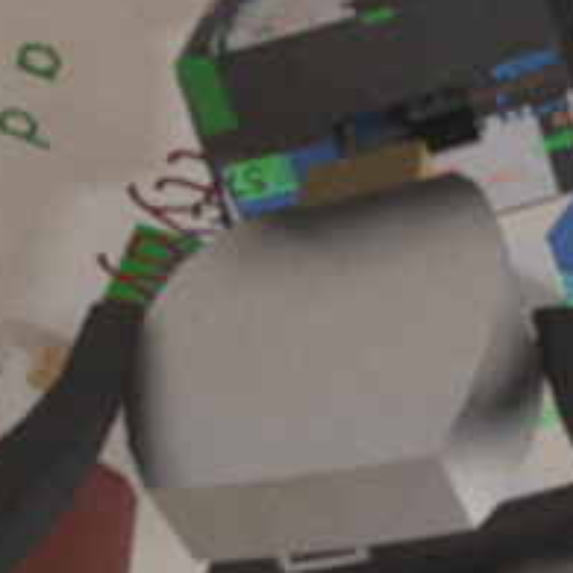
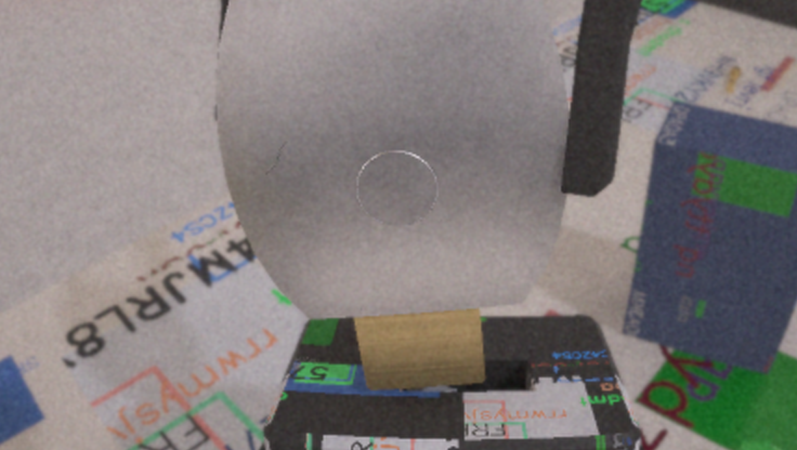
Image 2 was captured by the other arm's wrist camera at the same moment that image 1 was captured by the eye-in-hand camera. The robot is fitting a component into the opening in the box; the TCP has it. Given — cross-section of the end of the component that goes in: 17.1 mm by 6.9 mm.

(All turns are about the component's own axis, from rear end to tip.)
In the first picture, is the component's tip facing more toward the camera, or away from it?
away

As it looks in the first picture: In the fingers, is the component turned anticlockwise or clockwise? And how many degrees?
21° anticlockwise
